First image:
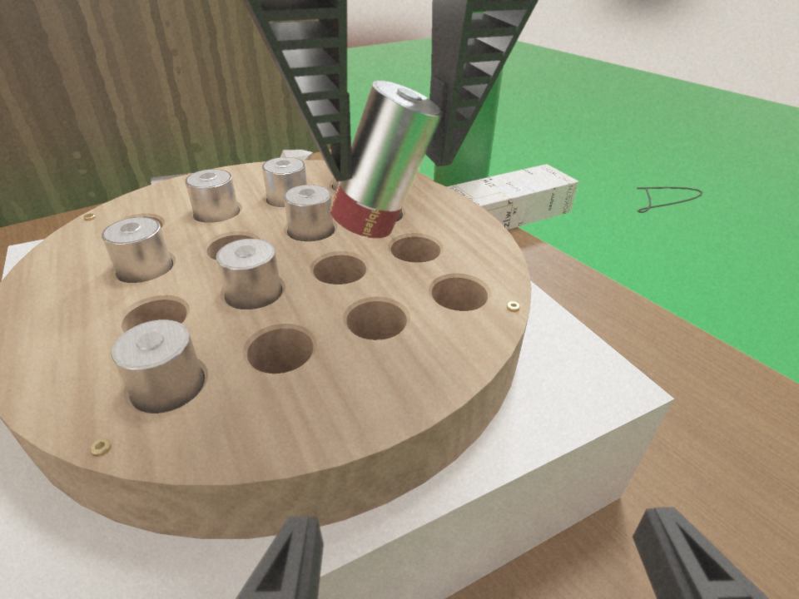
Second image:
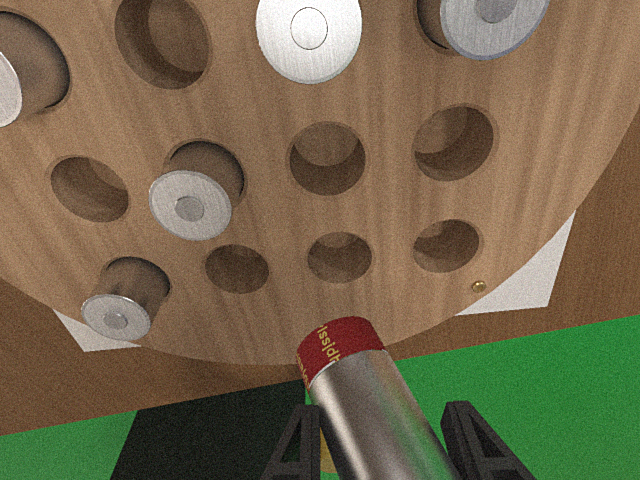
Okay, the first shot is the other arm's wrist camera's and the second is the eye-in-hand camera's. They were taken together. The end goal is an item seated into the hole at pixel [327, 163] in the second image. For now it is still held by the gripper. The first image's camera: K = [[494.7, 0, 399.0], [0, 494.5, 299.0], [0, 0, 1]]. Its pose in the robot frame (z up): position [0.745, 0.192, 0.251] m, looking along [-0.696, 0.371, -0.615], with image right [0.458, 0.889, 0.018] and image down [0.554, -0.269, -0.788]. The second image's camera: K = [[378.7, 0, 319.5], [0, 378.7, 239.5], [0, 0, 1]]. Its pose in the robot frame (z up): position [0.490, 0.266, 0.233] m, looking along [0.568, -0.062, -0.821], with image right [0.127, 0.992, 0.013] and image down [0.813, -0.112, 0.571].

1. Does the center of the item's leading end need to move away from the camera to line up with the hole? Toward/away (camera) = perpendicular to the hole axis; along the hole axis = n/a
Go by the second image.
no

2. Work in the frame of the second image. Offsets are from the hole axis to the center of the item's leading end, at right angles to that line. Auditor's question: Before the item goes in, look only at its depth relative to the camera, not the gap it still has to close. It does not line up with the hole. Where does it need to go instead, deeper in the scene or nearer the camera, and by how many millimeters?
Nearer the camera, 39.2 mm

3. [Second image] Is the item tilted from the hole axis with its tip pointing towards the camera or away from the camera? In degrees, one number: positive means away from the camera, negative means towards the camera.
-7

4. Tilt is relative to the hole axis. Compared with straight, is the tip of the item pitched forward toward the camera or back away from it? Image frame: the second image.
The tip is pitched forward toward the camera.

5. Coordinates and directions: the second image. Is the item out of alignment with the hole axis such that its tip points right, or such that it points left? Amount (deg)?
19 deg left

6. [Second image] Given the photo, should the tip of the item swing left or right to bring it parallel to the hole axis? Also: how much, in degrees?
19 deg right

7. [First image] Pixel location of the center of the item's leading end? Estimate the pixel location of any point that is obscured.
(361, 219)

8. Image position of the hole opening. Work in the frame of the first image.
(339, 267)

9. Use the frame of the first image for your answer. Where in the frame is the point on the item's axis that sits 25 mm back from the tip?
(383, 163)

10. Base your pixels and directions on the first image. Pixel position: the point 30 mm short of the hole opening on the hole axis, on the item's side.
(336, 214)

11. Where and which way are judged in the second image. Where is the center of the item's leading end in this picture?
(334, 343)

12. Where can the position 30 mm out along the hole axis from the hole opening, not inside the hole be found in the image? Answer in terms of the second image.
(330, 205)

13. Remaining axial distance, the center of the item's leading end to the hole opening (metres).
0.0477 m

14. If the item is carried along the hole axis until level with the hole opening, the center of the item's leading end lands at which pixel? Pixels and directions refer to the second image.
(329, 252)

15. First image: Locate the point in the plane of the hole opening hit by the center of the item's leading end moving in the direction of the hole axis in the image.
(364, 312)

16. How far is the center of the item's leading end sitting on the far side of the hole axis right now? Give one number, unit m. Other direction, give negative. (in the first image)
-0.0378

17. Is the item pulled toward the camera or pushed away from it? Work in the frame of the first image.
pulled
